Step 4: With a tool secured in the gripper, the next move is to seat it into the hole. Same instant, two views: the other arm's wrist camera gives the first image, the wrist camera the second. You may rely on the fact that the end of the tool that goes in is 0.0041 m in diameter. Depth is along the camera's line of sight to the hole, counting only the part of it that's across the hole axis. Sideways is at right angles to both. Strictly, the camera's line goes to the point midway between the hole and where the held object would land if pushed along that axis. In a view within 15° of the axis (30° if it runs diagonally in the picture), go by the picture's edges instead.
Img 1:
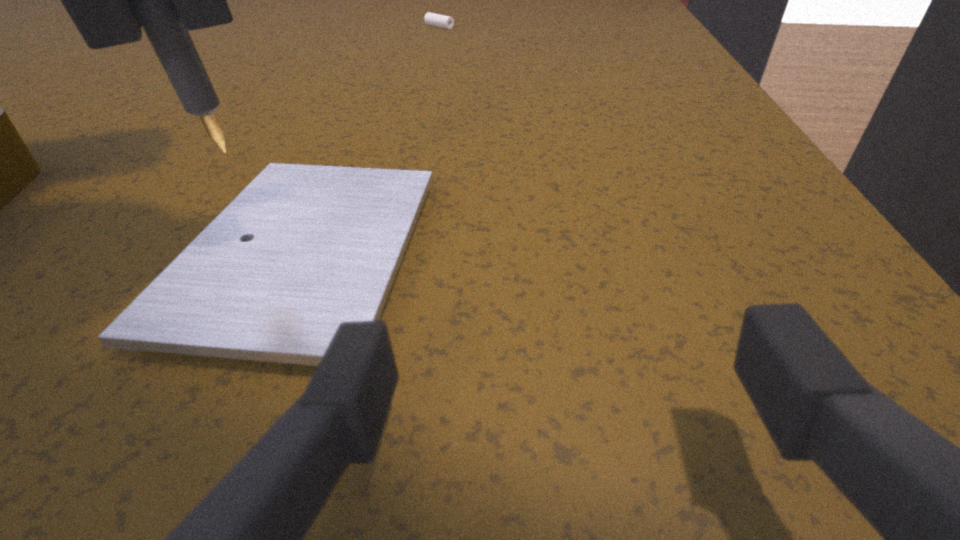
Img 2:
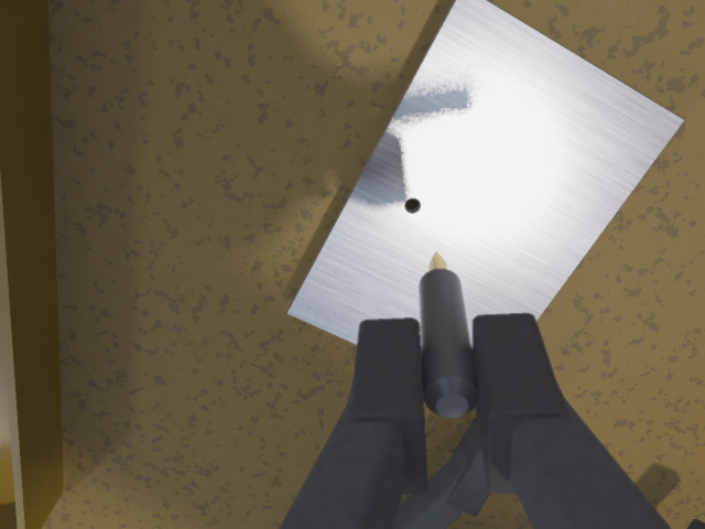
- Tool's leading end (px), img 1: (224, 152)
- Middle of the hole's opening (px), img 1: (247, 237)
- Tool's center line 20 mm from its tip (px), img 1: (194, 88)
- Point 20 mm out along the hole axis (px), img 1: (228, 185)
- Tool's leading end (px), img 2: (436, 252)
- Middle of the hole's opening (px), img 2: (412, 205)
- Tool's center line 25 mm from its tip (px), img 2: (442, 312)
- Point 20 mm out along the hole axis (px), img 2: (420, 229)
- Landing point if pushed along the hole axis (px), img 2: (420, 210)
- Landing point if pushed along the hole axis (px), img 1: (254, 238)
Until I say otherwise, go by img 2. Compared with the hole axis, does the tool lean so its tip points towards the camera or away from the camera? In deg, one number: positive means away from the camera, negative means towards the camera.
-5
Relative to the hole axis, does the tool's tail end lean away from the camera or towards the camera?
Away
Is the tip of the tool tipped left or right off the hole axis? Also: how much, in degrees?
7° right
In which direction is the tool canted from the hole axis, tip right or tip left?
Right
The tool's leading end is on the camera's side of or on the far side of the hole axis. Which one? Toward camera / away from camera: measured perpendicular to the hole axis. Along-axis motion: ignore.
Far side
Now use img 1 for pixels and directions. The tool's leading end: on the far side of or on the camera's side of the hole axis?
Camera's side
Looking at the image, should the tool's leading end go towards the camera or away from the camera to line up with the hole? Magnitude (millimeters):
2 mm away
